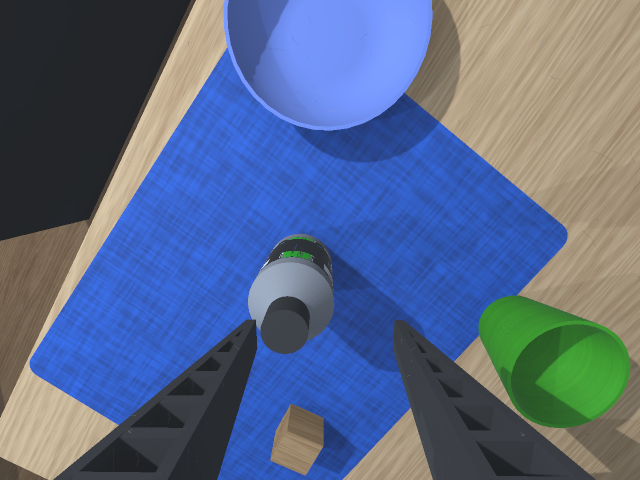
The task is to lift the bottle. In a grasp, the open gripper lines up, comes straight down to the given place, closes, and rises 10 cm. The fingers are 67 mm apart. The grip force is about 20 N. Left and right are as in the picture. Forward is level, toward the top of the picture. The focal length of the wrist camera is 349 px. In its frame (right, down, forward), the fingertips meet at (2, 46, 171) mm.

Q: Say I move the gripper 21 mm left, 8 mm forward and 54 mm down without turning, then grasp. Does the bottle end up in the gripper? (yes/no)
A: no

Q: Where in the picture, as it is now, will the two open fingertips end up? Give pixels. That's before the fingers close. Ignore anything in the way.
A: (239, 281) and (344, 281)

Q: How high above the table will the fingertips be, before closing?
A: 113 mm

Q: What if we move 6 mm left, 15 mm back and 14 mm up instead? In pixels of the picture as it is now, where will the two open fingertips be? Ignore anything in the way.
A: (238, 378) and (384, 379)

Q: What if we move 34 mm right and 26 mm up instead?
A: (326, 364) and (488, 365)

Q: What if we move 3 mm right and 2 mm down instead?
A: (263, 332) and (398, 332)

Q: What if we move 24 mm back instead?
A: (258, 378) and (391, 379)
